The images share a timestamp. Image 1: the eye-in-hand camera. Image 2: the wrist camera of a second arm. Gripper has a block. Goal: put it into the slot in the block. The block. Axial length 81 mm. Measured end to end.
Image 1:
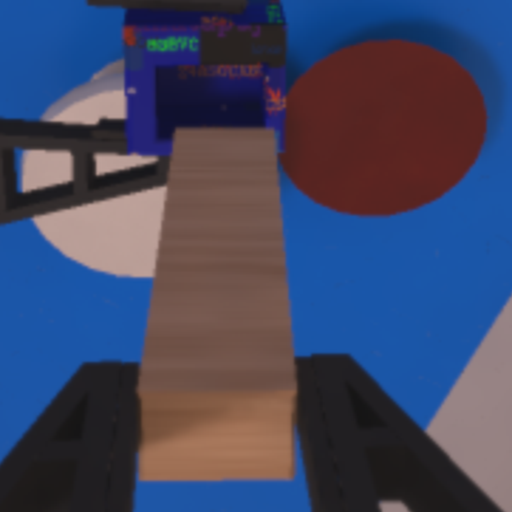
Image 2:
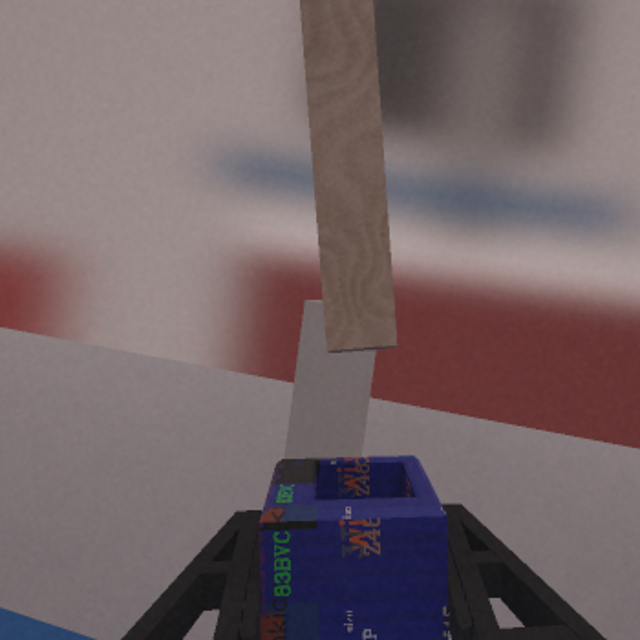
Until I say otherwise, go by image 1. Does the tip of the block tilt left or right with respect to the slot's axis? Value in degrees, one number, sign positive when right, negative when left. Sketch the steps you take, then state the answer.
Tip at [224, 157]
50 mm back along its center line: [220, 298]
If it were straight, that would be at [236, 315]
The difference has a component of 14.6 px left
At about 6.76 px/mm, that's 14.6 / 6.76 = 2.2 mm
Its rear end leans asin(2.2 / 50) = 3° that way, so its tip points right
Answer: +3
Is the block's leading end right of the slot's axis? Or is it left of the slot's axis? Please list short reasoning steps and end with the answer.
Tip at [224, 157], slot at [211, 103]
Gap along the axis ≈ 25.0 mm
Pushed straight in, it lands at [220, 103]
Its miss has a component of 8.8 px right
Scale that way ≈ 4.64 px/mm
Offset = 8.8 / 4.64 = 1.9 mm
Answer: Right
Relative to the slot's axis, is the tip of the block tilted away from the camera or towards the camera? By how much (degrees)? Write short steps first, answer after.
Tip at [224, 157]
50 mm back along its center line: [220, 298]
If it were straight, that would be at [236, 315]
The difference has a component of 18.6 px towards the camera
At about 5.71 px/mm, that's 18.6 / 5.71 = 3.3 mm
Its rear end leans asin(3.3 / 50) = 4° that way, so its tip points away from the camera
Answer: Away, 4°
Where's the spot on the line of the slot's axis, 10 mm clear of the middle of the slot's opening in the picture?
[212, 124]
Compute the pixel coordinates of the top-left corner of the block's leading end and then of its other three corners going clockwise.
[178, 130], [271, 130], [270, 184], [178, 184]
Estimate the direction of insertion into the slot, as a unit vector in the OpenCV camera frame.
[-0.09, -0.33, 0.94]
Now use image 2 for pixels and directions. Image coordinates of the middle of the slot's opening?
[362, 477]
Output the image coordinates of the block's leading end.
[360, 343]
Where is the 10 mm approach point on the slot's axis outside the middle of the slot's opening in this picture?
[361, 424]
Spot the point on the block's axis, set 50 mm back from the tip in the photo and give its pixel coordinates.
[340, 75]
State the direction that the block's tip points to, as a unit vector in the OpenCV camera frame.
[0.07, 0.99, 0.07]
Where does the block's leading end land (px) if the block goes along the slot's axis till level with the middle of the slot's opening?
[361, 474]
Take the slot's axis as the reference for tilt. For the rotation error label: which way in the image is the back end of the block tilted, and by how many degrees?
Left, 3°
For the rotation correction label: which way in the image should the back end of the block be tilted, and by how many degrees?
Right, 3°
